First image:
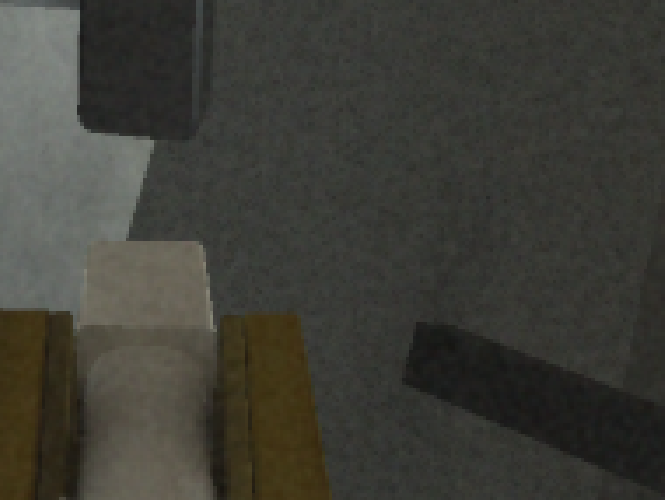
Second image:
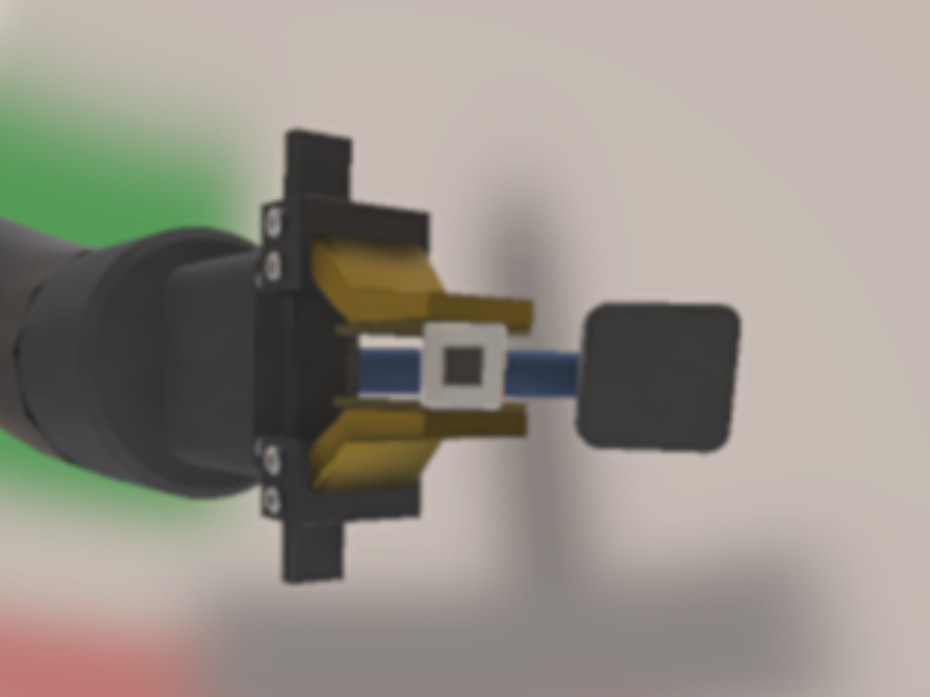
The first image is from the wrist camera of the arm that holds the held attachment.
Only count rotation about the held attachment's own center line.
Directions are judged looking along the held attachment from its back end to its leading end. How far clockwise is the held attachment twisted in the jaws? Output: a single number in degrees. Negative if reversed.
0

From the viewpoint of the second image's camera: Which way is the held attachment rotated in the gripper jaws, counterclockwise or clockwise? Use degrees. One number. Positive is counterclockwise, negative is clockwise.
0

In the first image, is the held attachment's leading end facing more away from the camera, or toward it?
away

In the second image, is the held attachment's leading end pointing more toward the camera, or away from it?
toward
